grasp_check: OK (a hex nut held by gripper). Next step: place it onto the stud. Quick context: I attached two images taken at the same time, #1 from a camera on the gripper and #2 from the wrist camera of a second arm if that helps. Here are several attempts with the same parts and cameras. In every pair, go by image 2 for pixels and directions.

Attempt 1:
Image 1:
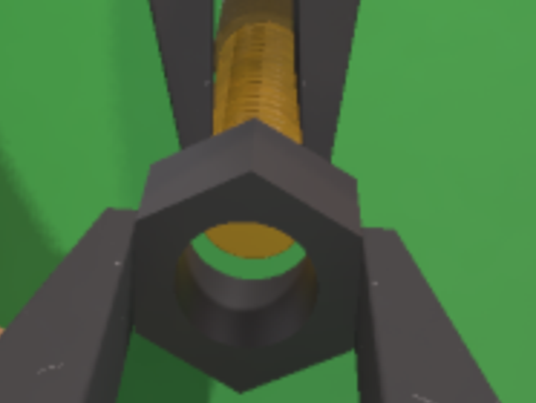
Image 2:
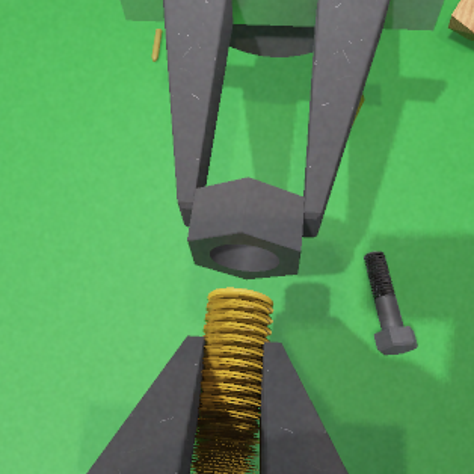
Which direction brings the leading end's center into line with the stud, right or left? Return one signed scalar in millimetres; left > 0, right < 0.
-0.3

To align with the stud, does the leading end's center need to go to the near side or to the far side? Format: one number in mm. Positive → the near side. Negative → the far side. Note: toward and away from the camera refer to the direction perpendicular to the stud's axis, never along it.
-4.4

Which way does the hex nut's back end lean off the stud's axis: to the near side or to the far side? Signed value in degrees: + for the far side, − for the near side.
0

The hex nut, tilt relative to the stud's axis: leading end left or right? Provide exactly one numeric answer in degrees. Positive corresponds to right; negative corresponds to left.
0

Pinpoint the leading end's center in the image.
(244, 258)

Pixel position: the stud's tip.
(240, 298)

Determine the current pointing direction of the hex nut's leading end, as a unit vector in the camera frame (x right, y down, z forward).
[-0.14, 0.88, -0.45]

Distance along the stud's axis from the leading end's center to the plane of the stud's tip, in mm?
10.8 mm

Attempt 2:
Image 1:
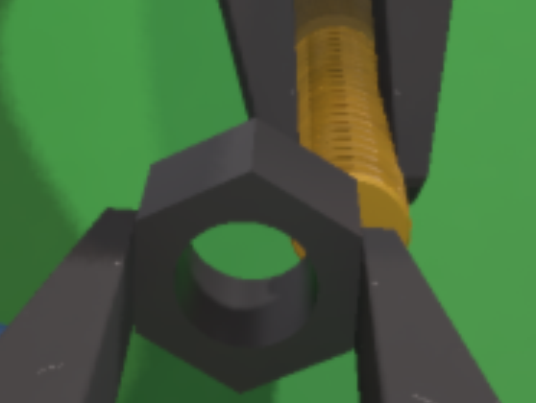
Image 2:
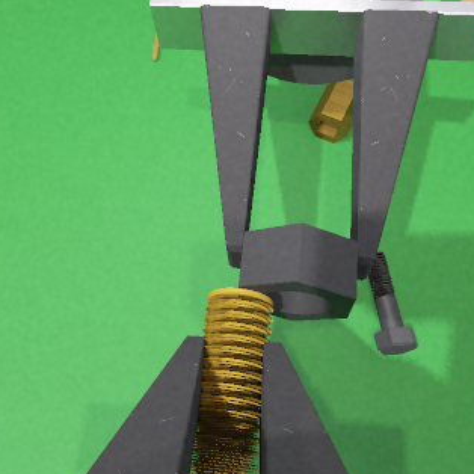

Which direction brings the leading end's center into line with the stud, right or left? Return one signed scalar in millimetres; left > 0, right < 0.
15.6

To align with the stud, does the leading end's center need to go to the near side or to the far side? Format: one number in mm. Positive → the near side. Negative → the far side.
-0.7

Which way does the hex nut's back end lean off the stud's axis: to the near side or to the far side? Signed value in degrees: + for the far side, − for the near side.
0

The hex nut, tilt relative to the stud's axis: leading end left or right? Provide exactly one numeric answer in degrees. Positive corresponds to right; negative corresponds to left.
0

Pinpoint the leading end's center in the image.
(294, 303)

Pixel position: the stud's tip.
(240, 298)

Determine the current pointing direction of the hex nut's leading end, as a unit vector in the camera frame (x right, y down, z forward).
[-0.14, 0.88, -0.45]

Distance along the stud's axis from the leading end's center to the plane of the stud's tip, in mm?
0.2 mm

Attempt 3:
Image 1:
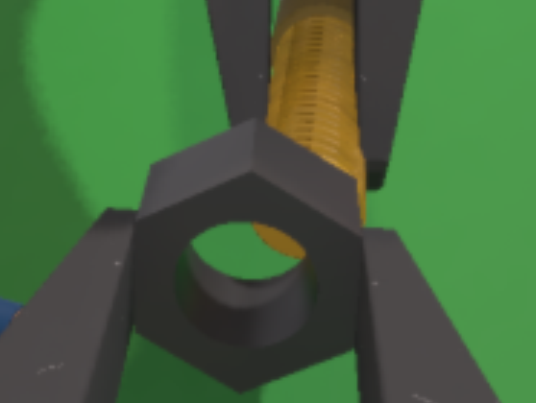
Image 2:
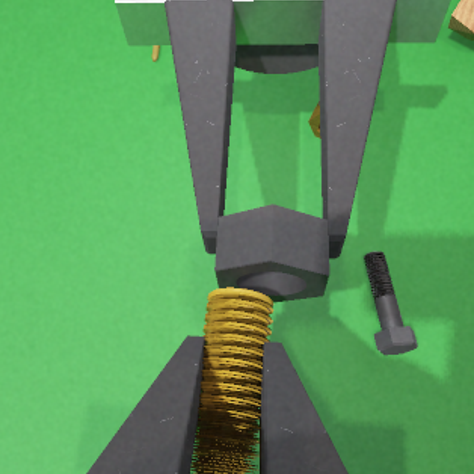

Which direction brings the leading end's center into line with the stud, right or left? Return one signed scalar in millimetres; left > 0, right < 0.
8.4

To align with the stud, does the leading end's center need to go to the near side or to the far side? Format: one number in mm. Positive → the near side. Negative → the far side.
-0.3

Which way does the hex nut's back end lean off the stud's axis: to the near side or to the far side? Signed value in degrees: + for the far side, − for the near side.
0

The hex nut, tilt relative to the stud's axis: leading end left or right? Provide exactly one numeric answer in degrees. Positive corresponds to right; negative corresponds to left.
4

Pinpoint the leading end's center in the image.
(271, 284)

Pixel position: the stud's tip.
(240, 298)

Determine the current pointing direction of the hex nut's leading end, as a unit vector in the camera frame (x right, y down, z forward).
[-0.08, 0.89, -0.46]

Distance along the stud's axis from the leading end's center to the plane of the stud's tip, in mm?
5.3 mm

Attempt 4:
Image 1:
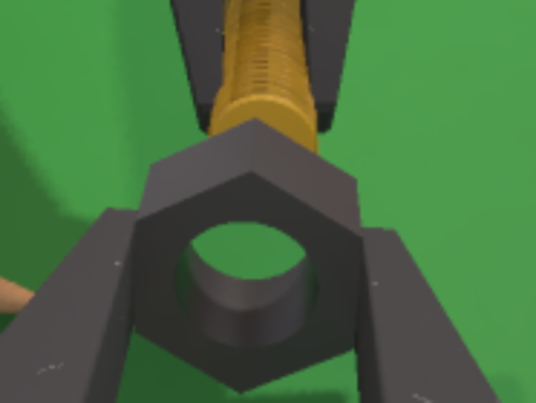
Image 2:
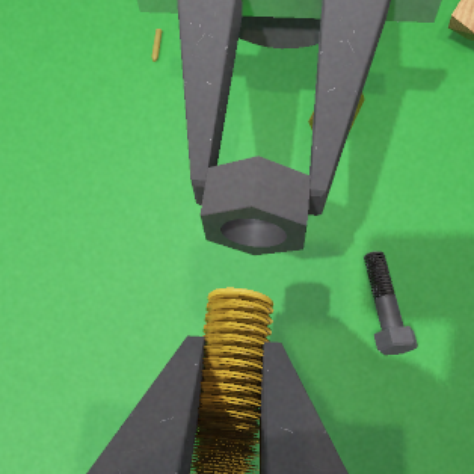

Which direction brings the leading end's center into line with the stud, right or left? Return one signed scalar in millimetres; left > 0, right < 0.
1.6

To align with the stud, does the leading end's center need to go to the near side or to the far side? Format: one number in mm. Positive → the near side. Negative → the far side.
1.9

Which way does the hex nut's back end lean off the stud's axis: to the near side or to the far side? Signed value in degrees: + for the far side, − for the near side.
0

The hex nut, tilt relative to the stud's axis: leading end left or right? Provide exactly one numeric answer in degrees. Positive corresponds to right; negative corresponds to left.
0

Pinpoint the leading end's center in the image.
(253, 233)

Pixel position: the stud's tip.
(240, 298)

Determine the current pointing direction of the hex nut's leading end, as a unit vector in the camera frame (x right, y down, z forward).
[-0.15, 0.88, -0.45]

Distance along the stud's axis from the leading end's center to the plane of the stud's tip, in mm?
22.0 mm

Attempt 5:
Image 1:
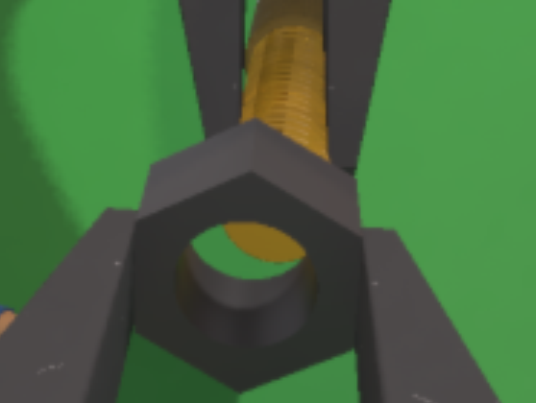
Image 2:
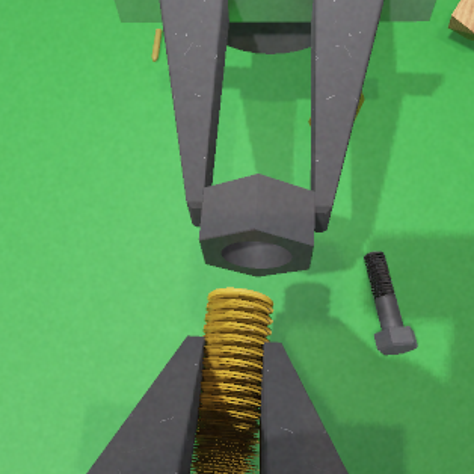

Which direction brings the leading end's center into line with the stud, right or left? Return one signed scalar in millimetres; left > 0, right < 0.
3.1

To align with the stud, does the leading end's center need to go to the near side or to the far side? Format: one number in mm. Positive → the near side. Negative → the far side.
-5.5

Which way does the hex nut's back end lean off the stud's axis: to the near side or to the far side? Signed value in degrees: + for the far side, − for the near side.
0

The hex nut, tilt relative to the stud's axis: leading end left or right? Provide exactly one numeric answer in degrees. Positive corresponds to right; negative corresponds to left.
3

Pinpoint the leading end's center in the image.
(256, 255)

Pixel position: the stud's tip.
(240, 298)

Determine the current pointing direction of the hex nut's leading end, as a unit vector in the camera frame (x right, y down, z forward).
[-0.09, 0.88, -0.46]

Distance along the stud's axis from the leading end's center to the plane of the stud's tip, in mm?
11.7 mm

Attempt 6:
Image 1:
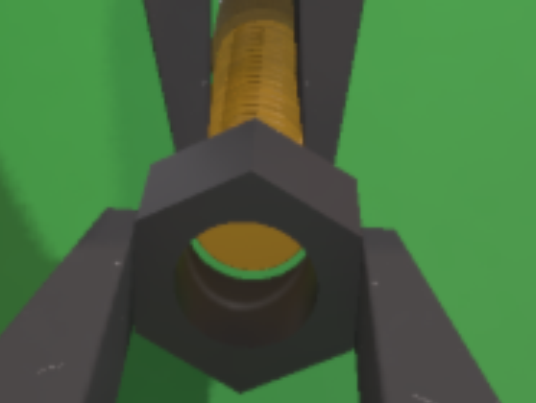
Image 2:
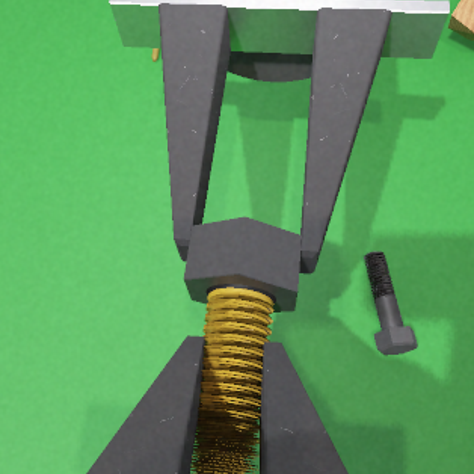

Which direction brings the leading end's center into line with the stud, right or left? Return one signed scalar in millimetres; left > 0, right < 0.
0.0

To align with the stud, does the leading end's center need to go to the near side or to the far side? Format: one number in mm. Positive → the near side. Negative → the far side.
0.0

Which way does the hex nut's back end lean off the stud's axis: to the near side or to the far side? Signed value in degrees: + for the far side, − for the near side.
0

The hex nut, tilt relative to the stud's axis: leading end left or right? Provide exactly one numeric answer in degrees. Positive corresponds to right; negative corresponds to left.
0

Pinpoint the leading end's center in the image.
(241, 296)

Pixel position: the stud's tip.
(240, 298)

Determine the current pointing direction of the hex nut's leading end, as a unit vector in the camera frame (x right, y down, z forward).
[-0.14, 0.88, -0.45]

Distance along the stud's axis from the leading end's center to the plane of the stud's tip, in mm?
0.7 mm
